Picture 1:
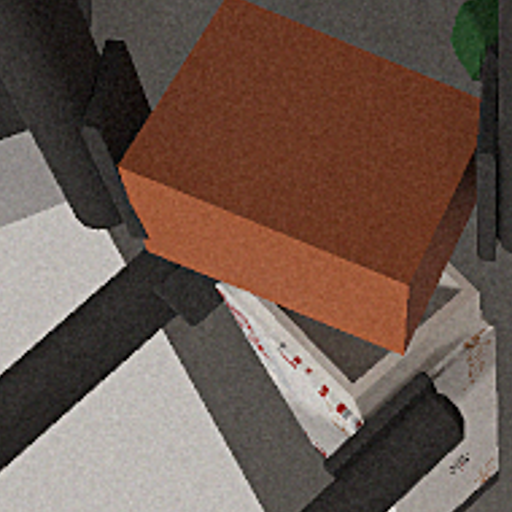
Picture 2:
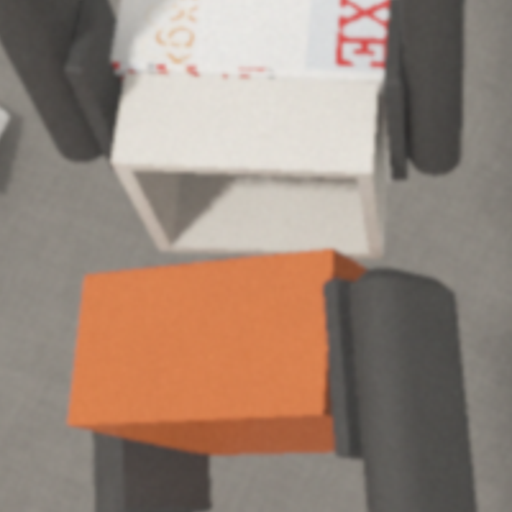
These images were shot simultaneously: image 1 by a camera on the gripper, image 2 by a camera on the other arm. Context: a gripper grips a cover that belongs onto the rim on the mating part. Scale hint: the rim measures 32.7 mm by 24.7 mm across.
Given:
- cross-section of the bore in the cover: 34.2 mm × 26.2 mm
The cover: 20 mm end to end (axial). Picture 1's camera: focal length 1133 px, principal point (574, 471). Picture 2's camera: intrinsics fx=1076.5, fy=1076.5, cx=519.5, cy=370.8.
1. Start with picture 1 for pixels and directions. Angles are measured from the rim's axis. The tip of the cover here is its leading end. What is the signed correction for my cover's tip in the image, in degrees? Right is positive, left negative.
7.9°

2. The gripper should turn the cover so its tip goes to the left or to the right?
So the tip goes to the right.

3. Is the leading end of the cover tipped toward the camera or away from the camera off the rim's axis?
toward

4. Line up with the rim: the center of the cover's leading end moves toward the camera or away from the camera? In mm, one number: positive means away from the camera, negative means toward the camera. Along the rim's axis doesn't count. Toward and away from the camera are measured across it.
-2.6

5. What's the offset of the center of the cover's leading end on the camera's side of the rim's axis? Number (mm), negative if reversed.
-2.6

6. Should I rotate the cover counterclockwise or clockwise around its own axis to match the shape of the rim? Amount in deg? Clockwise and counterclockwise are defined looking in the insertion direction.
clockwise, 24.9°

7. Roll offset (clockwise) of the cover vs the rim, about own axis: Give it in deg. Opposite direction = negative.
-24.9

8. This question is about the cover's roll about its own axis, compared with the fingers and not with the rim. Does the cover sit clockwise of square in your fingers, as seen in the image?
Yes
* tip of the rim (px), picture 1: (343, 269)
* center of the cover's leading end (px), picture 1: (321, 220)
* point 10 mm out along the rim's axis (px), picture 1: (333, 239)
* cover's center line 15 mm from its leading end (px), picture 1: (316, 157)
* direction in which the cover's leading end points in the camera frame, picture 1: [-0.17, 0.33, 0.93]
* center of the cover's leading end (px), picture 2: (270, 292)
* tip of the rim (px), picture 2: (258, 214)
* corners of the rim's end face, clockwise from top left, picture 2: (111, 162), (371, 173), (382, 258), (160, 251)
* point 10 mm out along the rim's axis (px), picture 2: (251, 280)
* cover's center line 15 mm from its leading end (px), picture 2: (262, 402)
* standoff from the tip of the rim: 11.5 mm
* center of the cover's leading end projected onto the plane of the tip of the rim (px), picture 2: (278, 217)
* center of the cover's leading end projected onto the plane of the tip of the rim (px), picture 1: (333, 256)
